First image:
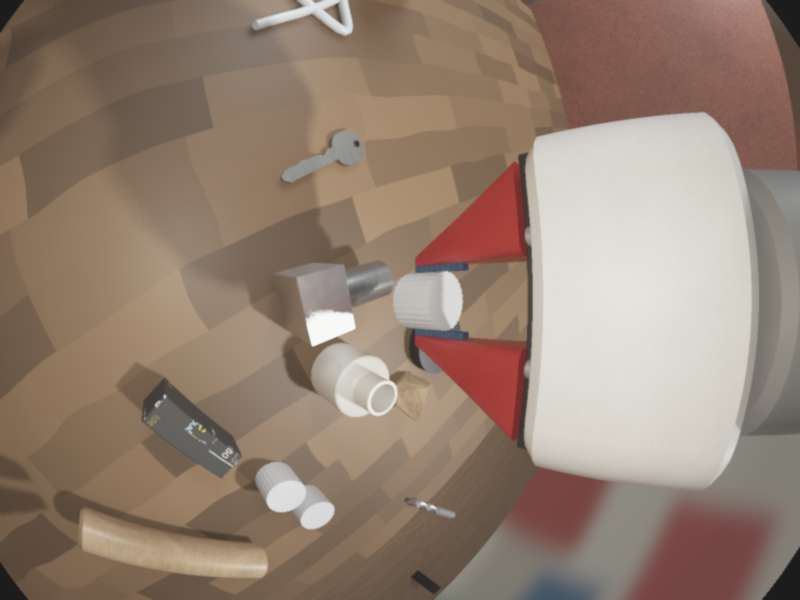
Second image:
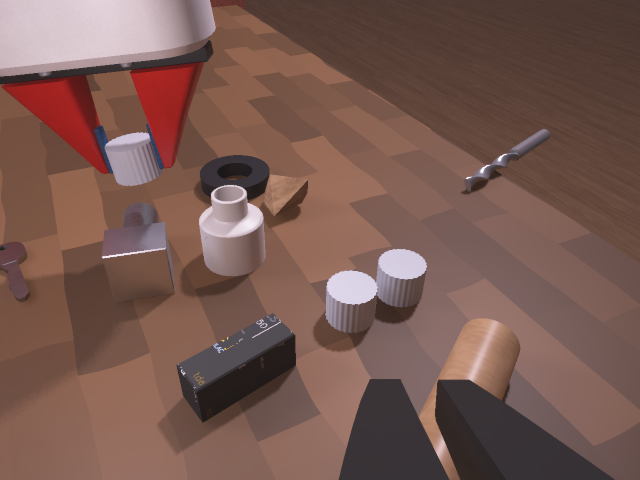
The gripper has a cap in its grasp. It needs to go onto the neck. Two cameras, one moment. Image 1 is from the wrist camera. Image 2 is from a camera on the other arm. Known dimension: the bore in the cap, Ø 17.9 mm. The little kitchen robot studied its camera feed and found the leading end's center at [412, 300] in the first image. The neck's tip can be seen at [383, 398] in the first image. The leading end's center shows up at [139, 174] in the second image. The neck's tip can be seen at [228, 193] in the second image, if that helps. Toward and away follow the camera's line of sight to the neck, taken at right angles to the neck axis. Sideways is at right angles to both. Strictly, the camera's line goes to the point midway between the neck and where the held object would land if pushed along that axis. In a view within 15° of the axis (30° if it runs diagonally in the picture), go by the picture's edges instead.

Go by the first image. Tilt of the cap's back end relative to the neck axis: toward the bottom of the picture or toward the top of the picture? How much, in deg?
up, 8°

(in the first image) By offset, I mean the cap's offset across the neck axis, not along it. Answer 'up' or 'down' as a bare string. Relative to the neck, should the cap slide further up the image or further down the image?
down

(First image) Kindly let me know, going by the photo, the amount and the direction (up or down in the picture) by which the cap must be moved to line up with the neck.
Down, 42.8 mm
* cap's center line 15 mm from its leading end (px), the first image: [442, 301]
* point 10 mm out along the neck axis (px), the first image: [398, 407]
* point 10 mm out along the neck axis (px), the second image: [226, 175]
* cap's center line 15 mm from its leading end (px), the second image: [130, 145]
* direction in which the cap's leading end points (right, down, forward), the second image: [0.12, 0.83, 0.54]
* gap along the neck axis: 5.2 mm
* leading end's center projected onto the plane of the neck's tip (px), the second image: [141, 184]
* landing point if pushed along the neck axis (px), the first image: [403, 299]

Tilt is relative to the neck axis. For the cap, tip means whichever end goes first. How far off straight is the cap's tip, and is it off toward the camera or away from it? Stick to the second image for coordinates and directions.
5°, toward the camera
